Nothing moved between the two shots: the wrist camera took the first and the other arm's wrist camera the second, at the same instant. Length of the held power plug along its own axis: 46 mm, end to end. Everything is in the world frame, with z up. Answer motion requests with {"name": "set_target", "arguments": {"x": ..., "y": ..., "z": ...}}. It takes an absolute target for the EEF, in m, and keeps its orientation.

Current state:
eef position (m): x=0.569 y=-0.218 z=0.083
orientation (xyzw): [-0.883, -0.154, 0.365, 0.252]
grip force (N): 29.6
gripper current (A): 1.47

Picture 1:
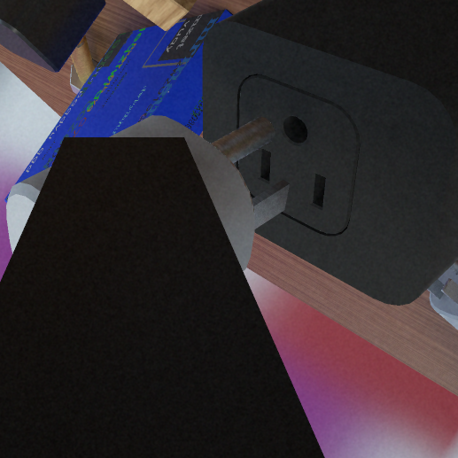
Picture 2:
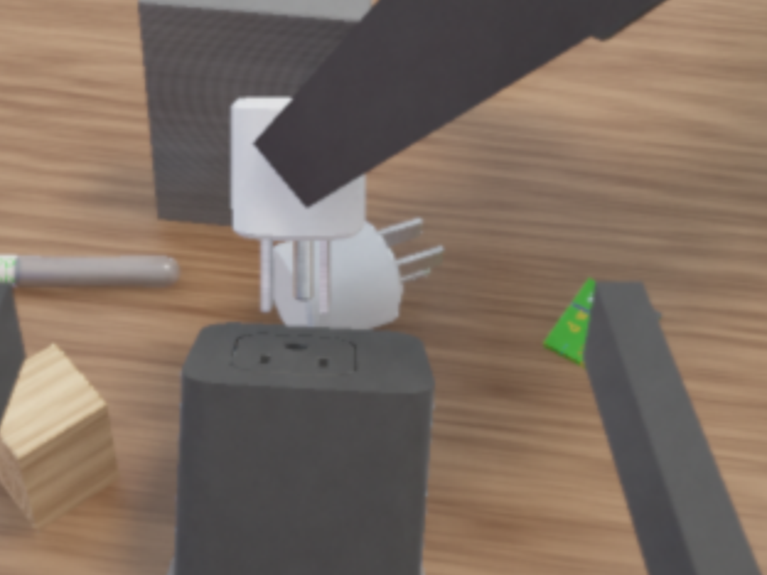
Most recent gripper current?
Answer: 1.47 A

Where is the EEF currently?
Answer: x=0.569 y=-0.218 z=0.083

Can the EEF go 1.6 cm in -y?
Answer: {"name": "set_target", "arguments": {"x": 0.569, "y": -0.234, "z": 0.083}}
